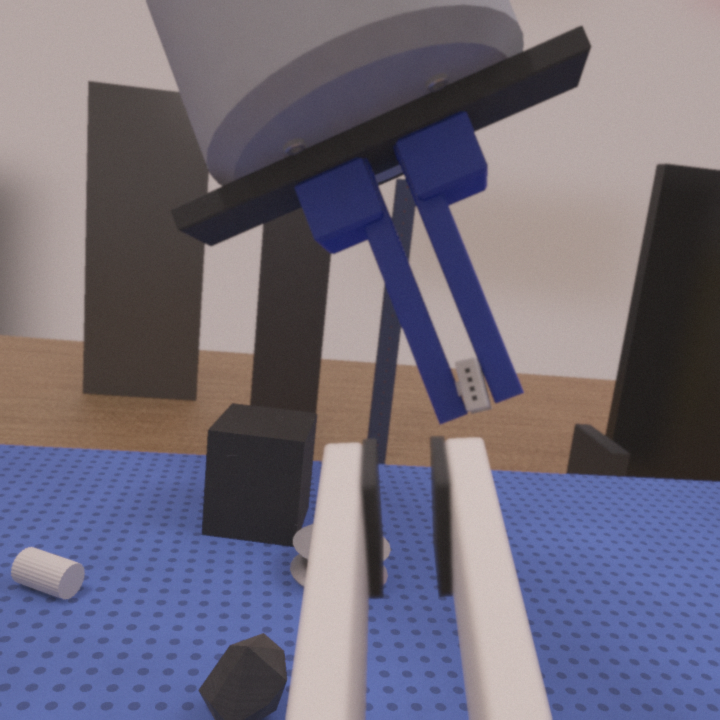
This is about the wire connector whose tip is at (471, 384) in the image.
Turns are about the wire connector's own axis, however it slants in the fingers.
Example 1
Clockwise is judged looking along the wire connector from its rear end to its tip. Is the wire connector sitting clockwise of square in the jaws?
No
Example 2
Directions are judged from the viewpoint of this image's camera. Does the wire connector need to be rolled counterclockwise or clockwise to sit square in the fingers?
Counterclockwise
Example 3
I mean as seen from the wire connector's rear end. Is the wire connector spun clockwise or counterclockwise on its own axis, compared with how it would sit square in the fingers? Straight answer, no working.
Counterclockwise
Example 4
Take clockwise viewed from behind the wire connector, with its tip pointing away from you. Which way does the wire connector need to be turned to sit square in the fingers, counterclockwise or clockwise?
Clockwise
